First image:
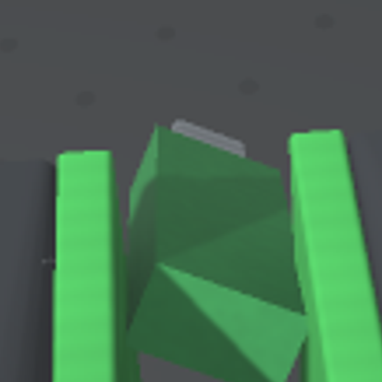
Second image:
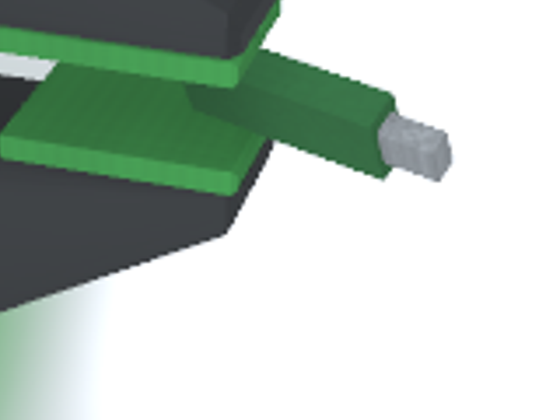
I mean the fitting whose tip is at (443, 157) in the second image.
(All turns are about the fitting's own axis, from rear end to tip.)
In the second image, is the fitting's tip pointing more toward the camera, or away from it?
toward

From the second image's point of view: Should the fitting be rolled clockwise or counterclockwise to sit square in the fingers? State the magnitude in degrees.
26 deg clockwise

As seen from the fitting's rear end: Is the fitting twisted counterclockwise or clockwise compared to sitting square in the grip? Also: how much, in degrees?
26 deg clockwise

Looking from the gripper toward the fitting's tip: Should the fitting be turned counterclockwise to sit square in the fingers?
yes
